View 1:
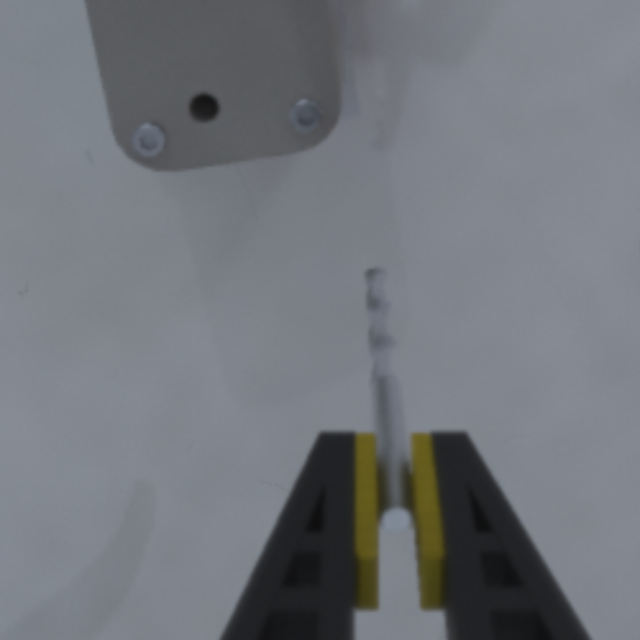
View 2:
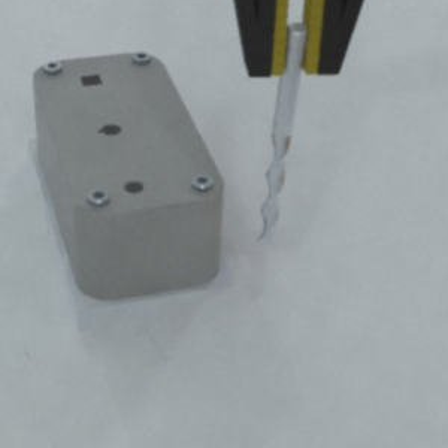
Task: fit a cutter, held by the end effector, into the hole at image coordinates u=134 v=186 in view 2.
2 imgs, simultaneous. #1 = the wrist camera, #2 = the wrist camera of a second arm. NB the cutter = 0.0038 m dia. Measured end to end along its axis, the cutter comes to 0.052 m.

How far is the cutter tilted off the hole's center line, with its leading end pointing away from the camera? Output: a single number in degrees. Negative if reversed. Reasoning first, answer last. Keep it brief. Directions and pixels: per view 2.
If it were straight, the cutter would be seen about 52° from end-on
It's seen about 45° from end-on
Its back end leans 52 - 45 = 7° nearer to the camera, so its leading end points further from the camera
Answer: 7
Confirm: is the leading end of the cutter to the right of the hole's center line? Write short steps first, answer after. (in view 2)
Leading end at (265, 240), hole at (134, 186)
Gap along the axis ≈ 2.2 mm
Pushed straight in, it lands at (265, 249)
Its miss has a component of 132.8 px to the right
Scale that way ≈ 4.75 px/mm
Offset = 132.8 / 4.75 = 28.0 mm
Answer: yes
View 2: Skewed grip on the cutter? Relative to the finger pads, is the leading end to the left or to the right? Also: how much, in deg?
left, 1°
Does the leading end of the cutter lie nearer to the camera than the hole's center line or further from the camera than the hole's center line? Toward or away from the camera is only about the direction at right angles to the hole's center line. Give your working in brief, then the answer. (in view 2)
View 2: leading end at (265, 240), hole at (134, 186)
View 1: leading end at (376, 272), hole at (203, 108)
Let g be the gap along the axis, d the offset away from view 2's camera, and s the offset to the right in view 2
s ≈ 28.0 mm
In view 2 it looks -11.3 mm out along the axis: 0.81 g + 0.58 d - 0.04 s = -11.3
In view 1 it looks 8.0 mm out along the axis: 0.26 g - 0.89 d - 0.38 s = 8.0
Solving: g = 2.0 mm, d = -20.4 mm
Answer: nearer
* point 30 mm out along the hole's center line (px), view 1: (170, 165)
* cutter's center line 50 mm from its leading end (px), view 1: (395, 505)
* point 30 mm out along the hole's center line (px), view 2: (132, 65)
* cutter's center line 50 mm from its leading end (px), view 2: (296, 38)
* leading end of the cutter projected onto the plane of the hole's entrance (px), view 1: (376, 267)
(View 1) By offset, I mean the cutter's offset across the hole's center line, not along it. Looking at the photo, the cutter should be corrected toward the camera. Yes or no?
Yes
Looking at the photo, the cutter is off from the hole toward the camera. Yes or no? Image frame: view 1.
No
